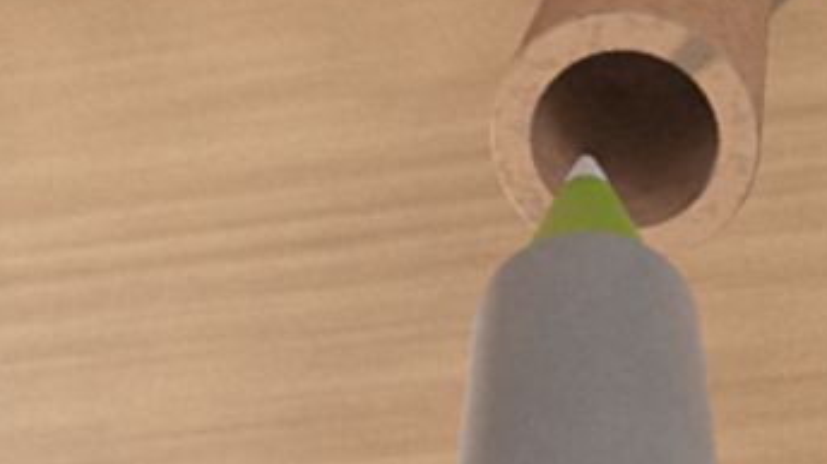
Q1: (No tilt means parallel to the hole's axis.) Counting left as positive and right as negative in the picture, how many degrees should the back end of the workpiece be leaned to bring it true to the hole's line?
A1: 7°
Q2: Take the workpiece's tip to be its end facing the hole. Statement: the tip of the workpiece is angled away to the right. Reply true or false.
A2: false
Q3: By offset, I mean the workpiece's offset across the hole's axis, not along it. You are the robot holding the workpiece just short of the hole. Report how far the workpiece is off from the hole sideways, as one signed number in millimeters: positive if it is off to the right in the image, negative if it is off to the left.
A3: -3.0 mm
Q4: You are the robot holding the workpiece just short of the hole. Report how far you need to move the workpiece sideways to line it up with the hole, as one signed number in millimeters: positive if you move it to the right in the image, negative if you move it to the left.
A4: +3.0 mm
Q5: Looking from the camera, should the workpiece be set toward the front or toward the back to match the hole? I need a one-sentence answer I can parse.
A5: It should be set toward the front.
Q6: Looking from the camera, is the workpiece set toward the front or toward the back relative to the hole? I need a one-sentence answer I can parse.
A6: It is set toward the back.
